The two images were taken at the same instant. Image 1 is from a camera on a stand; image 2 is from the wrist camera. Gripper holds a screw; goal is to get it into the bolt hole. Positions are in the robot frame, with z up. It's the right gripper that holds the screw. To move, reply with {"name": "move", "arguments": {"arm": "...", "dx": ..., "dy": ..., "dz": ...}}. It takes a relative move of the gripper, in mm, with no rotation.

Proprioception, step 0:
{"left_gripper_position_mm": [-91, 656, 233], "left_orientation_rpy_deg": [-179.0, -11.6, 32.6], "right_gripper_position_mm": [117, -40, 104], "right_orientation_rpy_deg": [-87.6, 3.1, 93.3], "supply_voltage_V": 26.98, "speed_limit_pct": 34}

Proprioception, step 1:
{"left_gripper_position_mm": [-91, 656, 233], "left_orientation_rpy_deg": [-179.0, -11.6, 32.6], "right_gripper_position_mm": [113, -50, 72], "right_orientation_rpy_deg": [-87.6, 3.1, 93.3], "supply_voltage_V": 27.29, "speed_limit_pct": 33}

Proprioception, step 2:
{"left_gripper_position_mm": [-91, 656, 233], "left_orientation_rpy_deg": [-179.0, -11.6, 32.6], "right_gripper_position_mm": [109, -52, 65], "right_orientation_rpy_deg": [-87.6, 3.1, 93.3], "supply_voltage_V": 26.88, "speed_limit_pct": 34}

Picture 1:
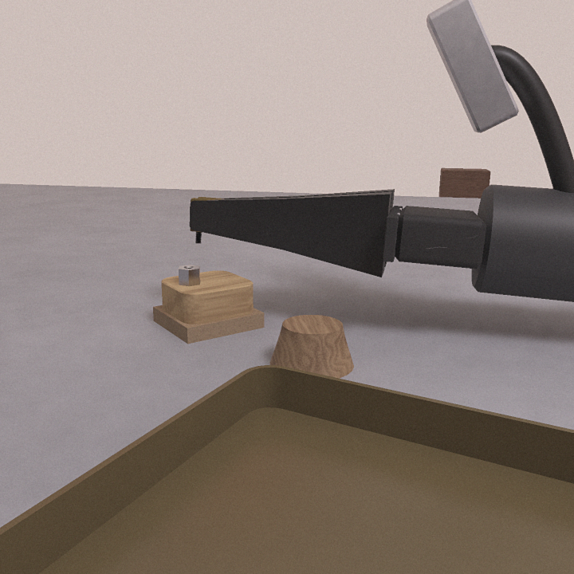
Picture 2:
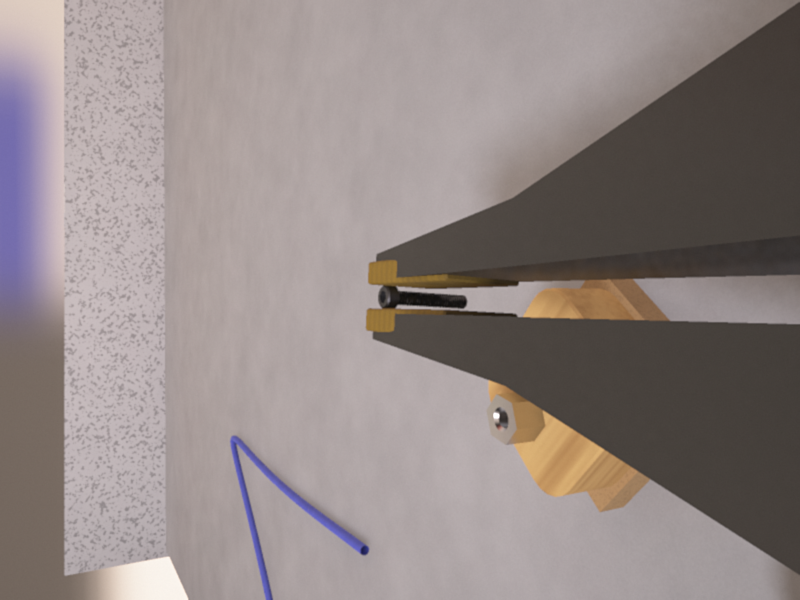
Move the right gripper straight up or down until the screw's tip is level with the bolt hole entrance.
{"name": "move", "arguments": {"arm": "right", "dx": 0, "dy": 0, "dz": -8}}
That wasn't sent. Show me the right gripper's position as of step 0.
[117, -40, 104]
